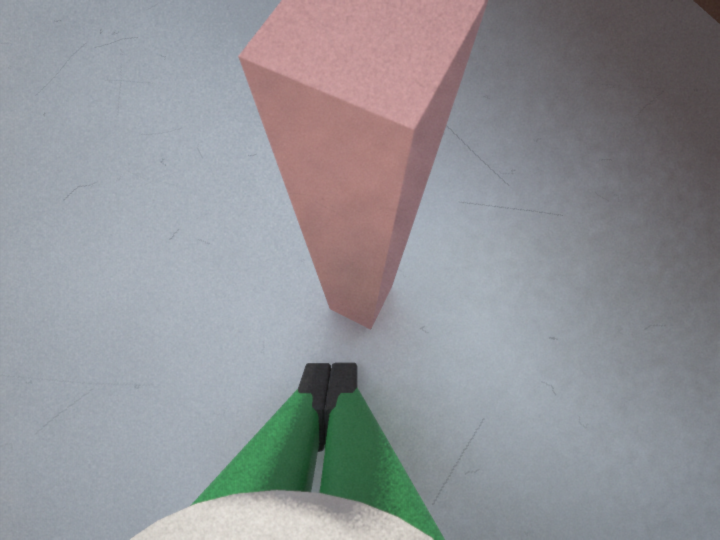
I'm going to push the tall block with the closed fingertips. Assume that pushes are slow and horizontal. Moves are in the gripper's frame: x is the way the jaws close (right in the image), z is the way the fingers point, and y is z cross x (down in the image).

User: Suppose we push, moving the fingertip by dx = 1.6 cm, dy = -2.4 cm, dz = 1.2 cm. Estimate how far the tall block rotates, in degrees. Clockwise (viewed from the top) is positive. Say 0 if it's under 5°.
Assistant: -27

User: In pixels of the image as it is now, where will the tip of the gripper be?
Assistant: [371, 310]
